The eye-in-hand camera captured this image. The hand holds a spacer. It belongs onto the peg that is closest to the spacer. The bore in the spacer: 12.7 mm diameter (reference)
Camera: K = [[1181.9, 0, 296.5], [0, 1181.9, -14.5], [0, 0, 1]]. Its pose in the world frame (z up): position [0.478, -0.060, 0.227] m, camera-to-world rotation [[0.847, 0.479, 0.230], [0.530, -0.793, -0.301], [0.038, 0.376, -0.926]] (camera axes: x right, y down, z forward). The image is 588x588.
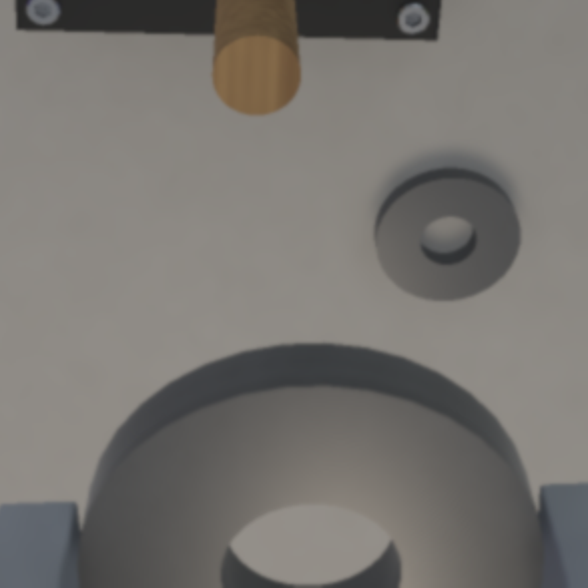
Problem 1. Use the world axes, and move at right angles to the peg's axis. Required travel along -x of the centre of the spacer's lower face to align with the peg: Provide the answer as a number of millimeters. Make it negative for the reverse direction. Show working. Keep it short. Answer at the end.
Move right ≈ -3.4 mm, along [0.83, 0.55, 0.00]
Move to the far side ≈ 0.0 mm, along [0.55, -0.83, 0.00]
x: -3.4 × 0.83 + 0.0 × 0.55 = -2.8 mm
=> 2.8

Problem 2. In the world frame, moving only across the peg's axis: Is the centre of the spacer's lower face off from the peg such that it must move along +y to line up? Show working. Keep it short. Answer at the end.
Move right ≈ -3.4 mm, along [0.83, 0.55, 0.00]
Move to the far side ≈ 0.0 mm, along [0.55, -0.83, 0.00]
y: -3.4 × 0.55 + 0.0 × -0.83 = -1.9 mm
=> no

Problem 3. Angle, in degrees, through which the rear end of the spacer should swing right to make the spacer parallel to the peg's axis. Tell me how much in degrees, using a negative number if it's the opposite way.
1

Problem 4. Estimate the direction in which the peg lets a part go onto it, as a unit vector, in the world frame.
[0.00, 0.00, -1.00]

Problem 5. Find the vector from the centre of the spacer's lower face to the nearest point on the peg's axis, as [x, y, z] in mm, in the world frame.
[-2.8, -1.9, 0.0]

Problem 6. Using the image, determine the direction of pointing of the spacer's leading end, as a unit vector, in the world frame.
[0.02, 0.00, -1.00]

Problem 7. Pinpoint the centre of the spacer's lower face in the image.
(309,521)

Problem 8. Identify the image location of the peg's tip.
(256,76)

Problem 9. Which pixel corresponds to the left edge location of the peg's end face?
(212,77)

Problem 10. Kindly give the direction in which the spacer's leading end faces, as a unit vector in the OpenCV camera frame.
[-0.02, -0.37, 0.93]

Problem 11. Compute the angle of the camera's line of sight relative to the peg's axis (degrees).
26 degrees

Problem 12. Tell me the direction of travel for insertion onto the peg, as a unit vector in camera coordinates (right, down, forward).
[-0.04, -0.38, 0.93]

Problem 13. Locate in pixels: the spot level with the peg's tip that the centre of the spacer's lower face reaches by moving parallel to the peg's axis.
(282,75)

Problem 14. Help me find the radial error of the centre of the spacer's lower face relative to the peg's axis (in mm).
3.4 mm
